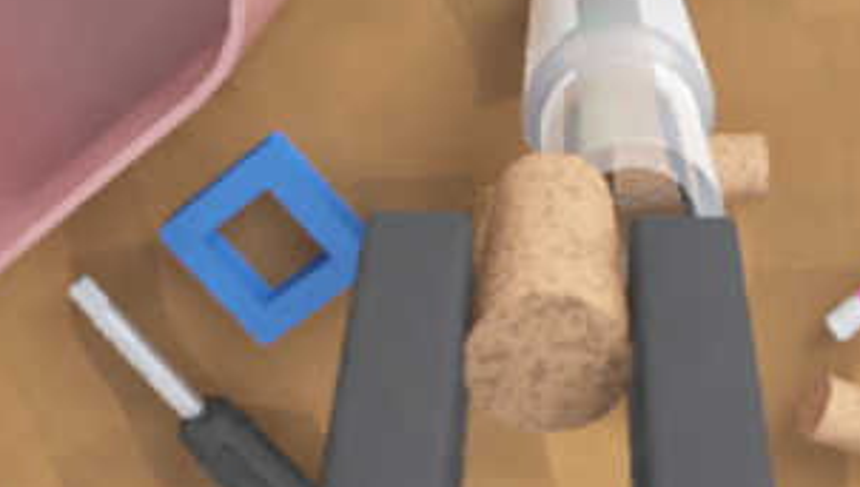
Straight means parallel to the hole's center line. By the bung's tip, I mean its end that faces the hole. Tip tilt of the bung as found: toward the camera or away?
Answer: As found, the tip is tilted 3° toward the camera.

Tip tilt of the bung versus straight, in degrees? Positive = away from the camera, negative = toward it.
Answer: -3°

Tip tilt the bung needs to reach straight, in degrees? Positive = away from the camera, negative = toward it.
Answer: +3°

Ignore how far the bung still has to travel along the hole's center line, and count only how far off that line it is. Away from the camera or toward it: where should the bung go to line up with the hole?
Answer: Away from it

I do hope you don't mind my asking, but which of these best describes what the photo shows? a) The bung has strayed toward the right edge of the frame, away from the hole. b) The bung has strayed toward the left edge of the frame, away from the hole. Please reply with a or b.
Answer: b
